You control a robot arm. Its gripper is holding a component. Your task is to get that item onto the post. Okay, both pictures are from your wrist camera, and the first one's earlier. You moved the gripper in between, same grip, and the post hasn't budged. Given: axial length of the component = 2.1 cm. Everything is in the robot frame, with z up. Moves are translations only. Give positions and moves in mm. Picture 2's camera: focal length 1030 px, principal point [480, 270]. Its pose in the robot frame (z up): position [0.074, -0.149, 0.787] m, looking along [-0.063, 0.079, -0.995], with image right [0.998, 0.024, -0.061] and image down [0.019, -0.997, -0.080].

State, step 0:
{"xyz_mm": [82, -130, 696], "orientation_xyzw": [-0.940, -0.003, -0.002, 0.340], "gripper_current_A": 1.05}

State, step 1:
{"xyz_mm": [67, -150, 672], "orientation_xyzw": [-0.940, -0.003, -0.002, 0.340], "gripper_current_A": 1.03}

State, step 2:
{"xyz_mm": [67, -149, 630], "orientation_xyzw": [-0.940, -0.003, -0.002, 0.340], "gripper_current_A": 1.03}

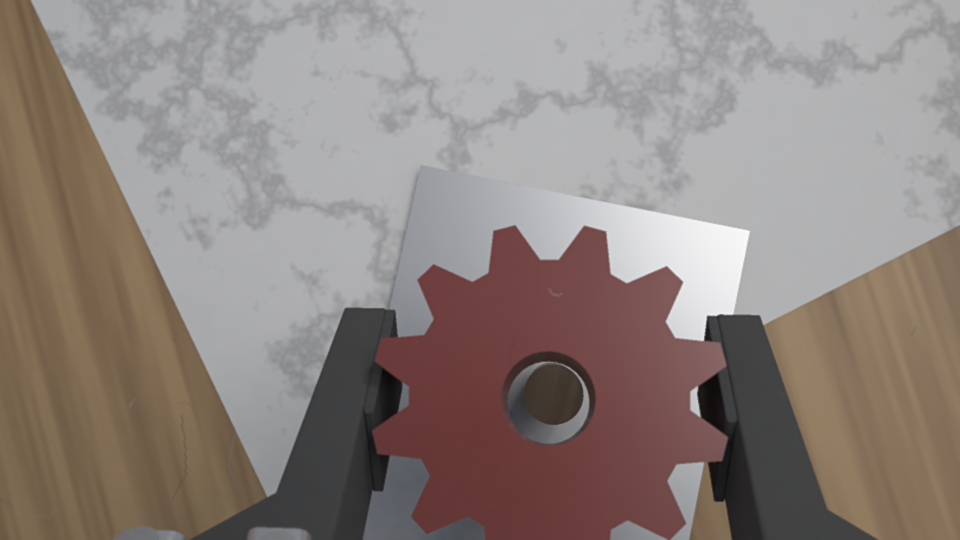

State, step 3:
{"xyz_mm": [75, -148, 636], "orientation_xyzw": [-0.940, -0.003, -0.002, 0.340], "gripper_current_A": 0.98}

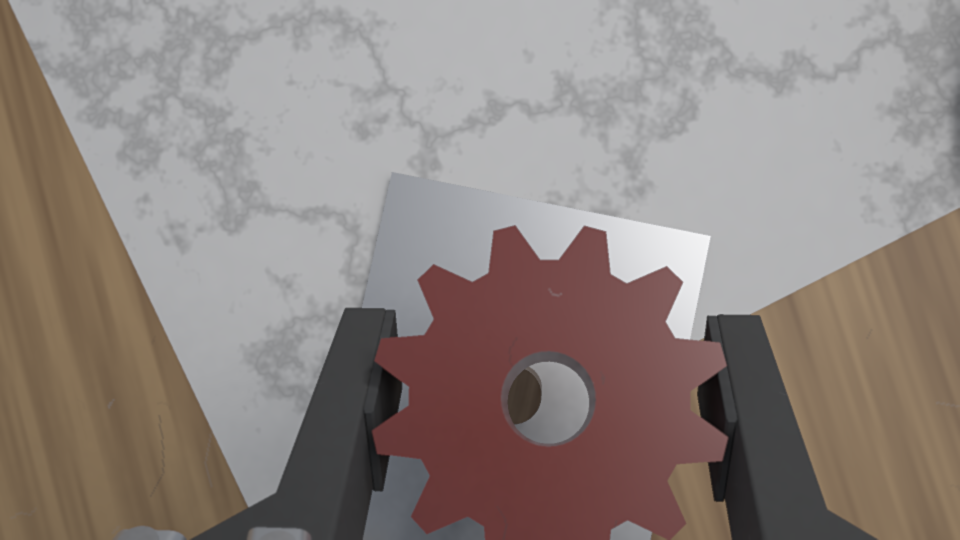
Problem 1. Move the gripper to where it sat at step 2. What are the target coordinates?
[67, -149, 630]
